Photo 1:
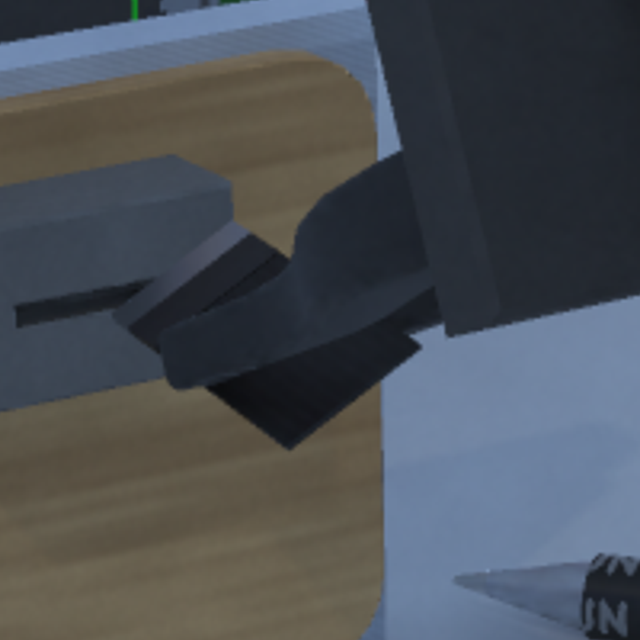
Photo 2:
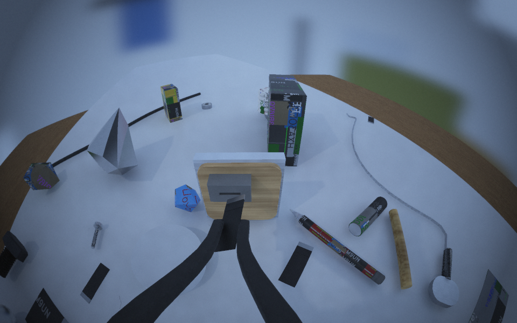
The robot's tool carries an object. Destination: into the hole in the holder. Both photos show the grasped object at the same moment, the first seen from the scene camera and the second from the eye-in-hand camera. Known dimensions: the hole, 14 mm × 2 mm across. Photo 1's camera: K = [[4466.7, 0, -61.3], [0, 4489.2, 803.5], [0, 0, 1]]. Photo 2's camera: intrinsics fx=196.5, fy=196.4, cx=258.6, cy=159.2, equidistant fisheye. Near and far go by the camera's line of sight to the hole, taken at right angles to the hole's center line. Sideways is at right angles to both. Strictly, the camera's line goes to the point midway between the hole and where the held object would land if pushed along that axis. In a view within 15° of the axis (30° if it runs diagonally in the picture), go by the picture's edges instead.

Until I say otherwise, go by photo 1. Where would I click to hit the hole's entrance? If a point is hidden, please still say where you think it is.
(91, 303)

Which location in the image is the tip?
(173, 271)

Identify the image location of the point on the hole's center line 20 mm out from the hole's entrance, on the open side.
(205, 364)

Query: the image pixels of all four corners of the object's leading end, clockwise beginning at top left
(110, 314), (232, 220), (237, 228), (115, 322)

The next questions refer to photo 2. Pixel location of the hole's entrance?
(229, 194)

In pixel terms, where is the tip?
(236, 197)

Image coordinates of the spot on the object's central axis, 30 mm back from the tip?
(226, 239)

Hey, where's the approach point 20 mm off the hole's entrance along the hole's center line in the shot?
(227, 218)

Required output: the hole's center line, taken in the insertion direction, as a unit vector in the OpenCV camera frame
[-0.04, -0.58, 0.81]

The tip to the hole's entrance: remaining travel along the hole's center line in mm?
6.1 mm

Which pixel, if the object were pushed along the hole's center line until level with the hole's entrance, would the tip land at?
(236, 190)

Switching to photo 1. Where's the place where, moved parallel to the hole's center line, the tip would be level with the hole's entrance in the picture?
(139, 253)

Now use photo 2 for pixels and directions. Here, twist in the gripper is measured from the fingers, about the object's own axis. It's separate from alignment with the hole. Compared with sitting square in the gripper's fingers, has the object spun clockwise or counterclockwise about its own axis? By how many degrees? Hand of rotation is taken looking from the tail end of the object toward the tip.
counterclockwise, 28.6 deg

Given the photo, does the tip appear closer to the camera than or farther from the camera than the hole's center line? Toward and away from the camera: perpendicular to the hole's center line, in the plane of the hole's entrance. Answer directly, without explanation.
closer

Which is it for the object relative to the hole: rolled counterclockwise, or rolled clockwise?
counterclockwise

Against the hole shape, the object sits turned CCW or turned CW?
CCW

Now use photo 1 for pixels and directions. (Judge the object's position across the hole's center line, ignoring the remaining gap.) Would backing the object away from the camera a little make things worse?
Yes

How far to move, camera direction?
2.0 mm toward the camera.
